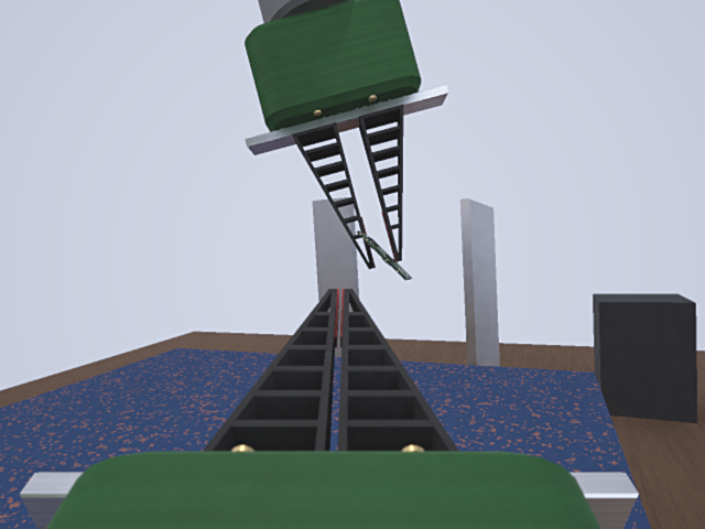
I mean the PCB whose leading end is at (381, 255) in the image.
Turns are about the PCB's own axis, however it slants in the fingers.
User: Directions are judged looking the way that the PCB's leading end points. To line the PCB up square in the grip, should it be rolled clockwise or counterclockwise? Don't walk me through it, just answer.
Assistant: Counterclockwise
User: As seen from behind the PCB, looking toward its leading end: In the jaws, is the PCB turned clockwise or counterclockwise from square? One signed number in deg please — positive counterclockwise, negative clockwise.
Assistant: -30
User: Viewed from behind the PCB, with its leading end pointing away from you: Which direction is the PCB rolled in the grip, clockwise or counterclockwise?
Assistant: Clockwise
